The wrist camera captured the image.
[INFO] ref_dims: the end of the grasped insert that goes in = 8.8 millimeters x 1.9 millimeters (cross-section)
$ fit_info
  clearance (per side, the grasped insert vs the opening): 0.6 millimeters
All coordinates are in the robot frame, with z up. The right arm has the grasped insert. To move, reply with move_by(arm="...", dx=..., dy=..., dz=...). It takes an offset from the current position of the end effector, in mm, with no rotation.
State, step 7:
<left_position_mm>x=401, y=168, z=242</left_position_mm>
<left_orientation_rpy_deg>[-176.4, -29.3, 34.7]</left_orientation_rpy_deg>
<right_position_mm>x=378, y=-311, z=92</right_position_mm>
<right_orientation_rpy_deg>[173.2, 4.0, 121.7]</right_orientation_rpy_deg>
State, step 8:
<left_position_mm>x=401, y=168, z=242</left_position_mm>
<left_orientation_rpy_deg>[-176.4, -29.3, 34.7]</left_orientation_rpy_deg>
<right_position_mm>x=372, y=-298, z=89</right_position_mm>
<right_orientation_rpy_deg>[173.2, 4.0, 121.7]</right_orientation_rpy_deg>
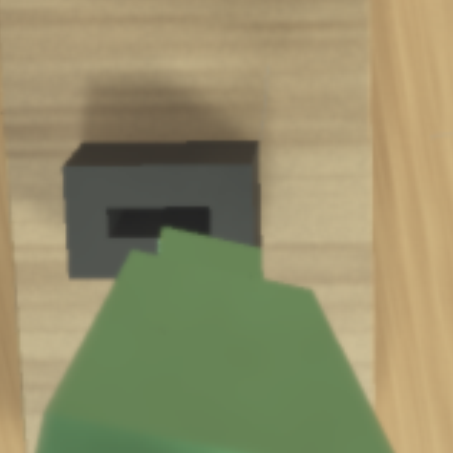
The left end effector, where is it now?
x=401, y=168, z=242
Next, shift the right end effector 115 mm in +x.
move_by(arm="right", dx=115, dy=0, dz=0)
